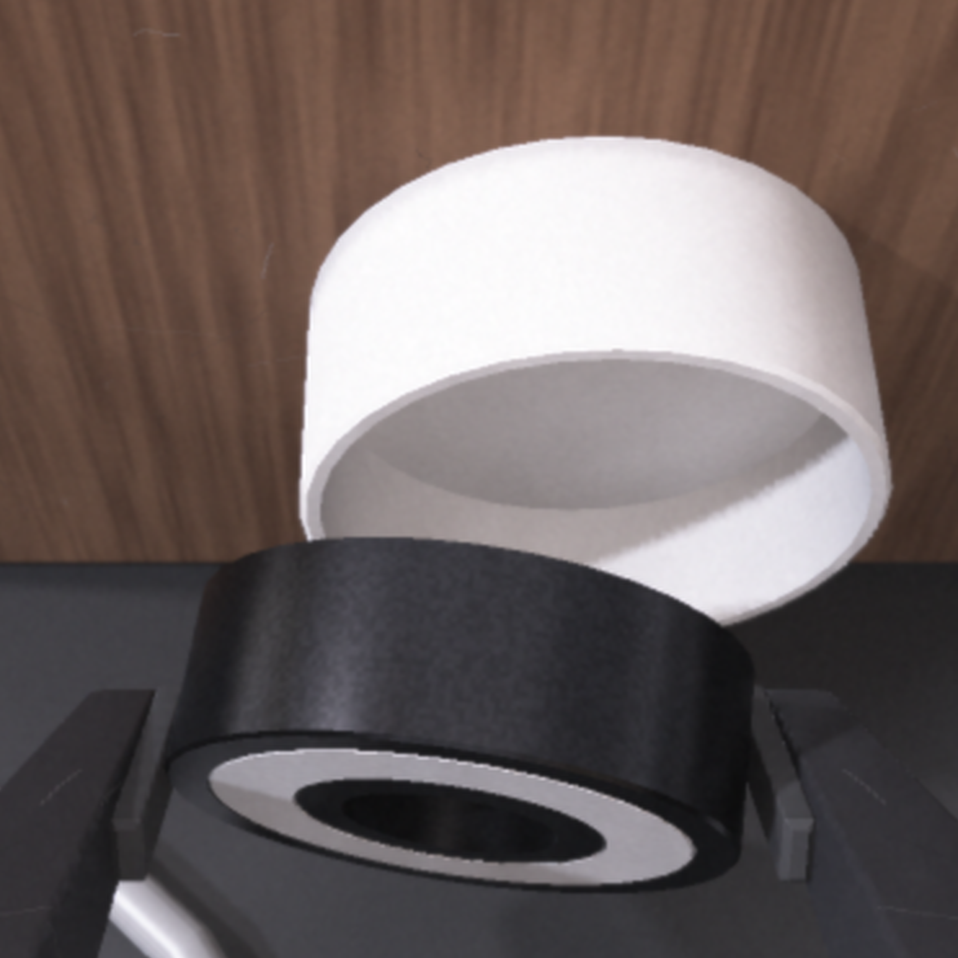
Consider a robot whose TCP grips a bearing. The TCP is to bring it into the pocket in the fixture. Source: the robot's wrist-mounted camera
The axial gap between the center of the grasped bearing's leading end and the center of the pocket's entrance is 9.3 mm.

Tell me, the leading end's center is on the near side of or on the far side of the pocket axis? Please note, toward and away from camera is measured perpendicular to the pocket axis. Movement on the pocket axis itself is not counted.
far side
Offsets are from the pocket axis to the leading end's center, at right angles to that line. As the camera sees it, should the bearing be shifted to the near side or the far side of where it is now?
the near side
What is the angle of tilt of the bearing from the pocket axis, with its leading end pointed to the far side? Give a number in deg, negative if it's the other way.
-7
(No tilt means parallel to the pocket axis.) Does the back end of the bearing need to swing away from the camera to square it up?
No
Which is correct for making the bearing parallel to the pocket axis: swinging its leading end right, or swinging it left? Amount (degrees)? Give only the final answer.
left, 9°
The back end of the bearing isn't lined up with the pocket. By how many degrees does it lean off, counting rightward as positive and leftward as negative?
-9°
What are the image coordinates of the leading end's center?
(474, 649)
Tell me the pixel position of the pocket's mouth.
(592, 519)
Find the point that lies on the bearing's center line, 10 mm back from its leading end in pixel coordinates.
(454, 790)
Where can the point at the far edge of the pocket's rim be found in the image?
(589, 640)
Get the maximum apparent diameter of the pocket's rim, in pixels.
549 px
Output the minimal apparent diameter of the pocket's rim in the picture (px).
279 px
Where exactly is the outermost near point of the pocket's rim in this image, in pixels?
(597, 359)
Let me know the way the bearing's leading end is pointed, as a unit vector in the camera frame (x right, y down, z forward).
[0.15, -0.90, 0.41]
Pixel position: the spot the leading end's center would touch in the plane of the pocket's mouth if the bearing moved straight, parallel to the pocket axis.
(473, 532)
